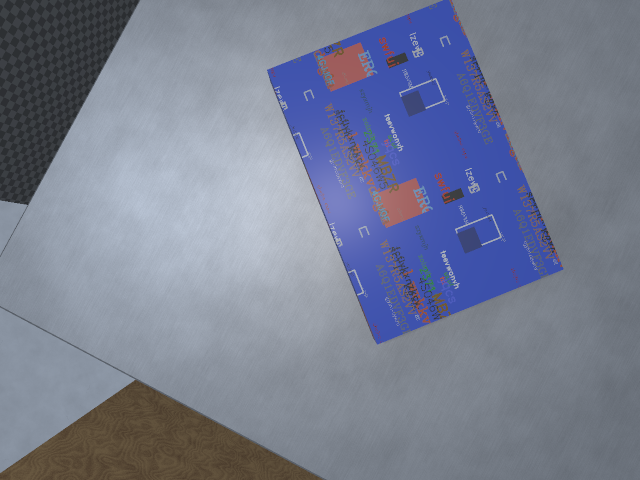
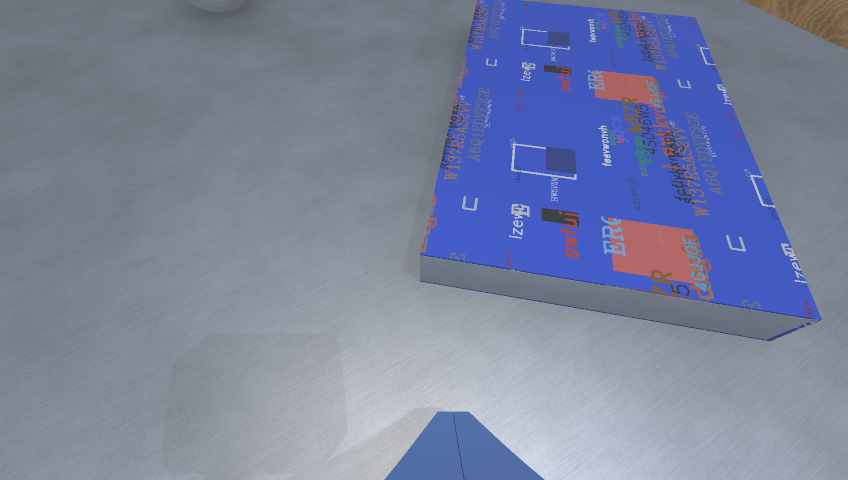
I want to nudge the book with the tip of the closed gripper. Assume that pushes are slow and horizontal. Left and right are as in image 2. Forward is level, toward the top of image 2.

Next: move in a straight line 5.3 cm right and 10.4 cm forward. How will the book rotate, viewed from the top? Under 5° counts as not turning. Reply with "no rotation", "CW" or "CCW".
no rotation
